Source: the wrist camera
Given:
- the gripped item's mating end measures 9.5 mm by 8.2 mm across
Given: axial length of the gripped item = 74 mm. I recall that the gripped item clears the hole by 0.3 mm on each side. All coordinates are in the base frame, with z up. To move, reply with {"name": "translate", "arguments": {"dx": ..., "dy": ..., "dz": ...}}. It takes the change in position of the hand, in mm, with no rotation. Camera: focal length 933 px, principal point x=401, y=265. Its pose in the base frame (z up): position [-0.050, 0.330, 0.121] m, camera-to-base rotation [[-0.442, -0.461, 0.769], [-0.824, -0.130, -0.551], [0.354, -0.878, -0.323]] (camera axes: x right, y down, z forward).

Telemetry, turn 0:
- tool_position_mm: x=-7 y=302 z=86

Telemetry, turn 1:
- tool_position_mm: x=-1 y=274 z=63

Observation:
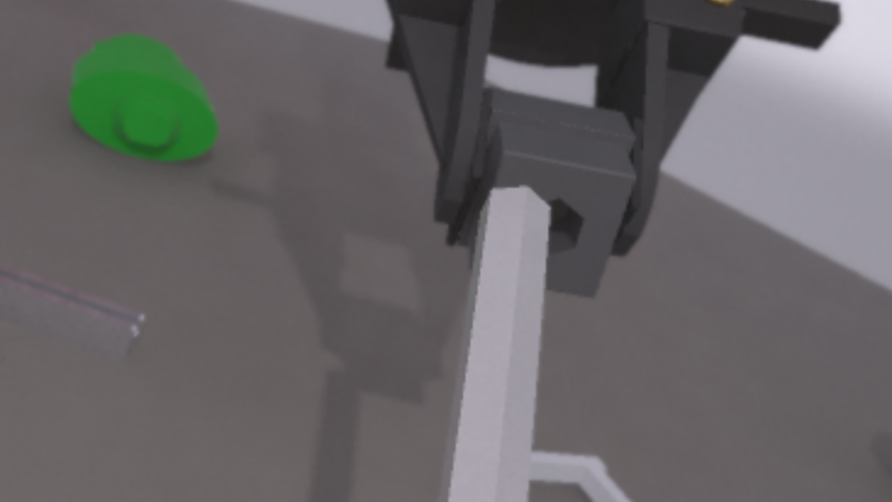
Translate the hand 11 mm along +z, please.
{"name": "translate", "arguments": {"dx": 0, "dy": 0, "dz": 11}}
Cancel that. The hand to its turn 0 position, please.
{"name": "translate", "arguments": {"dx": -6, "dy": 28, "dz": 23}}
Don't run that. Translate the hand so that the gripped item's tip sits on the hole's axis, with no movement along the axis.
{"name": "translate", "arguments": {"dx": -3, "dy": -9, "dz": -6}}
